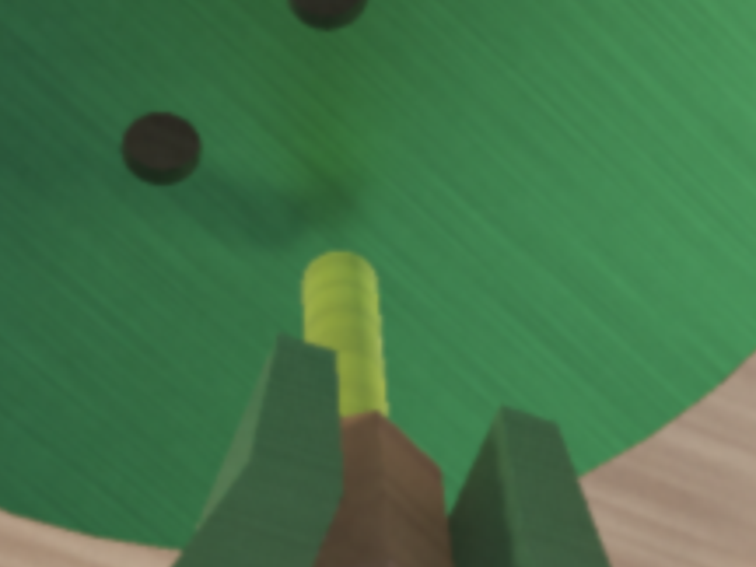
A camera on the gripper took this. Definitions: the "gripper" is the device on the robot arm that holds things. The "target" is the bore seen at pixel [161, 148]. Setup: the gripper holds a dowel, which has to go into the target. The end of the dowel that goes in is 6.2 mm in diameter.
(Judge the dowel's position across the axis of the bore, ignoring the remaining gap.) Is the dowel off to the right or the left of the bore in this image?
The right
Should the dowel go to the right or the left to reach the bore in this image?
The left
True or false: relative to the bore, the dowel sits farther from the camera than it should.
True
